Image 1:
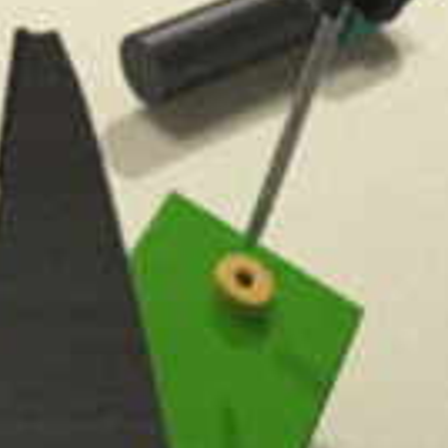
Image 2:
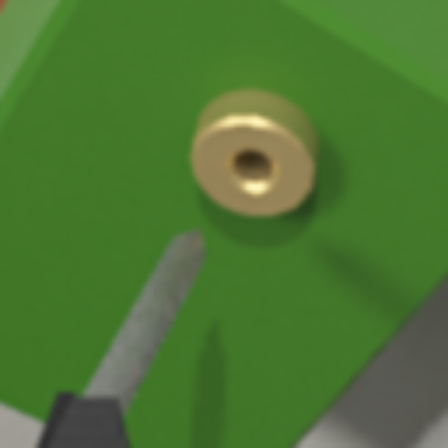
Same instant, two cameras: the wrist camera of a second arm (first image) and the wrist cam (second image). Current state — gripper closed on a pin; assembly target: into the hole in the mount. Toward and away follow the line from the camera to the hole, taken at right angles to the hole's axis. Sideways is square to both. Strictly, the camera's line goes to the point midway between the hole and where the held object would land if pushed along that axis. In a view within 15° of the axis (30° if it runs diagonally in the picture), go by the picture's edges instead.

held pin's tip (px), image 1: (246, 253)
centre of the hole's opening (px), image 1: (246, 278)
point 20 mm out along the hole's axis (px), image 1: (289, 217)
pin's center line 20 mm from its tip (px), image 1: (278, 165)
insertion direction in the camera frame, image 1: [-0.37, 0.64, 0.68]
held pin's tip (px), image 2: (198, 231)
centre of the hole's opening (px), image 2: (252, 170)
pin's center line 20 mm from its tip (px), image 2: (152, 317)
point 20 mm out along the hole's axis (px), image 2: (225, 307)
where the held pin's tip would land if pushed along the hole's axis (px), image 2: (211, 173)
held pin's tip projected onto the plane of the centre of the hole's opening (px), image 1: (228, 279)

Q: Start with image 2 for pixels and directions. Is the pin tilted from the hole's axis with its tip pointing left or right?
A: right

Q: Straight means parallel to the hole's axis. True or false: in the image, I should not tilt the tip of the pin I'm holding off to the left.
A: False

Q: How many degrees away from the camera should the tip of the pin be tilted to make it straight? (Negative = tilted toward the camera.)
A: -17°

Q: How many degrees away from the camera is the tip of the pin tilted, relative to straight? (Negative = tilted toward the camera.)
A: 17°

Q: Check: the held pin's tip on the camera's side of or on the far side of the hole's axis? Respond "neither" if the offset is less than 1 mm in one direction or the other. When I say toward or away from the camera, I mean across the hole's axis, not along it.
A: far side

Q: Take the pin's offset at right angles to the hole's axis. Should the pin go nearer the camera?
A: Yes

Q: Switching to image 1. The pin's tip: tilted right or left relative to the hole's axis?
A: right
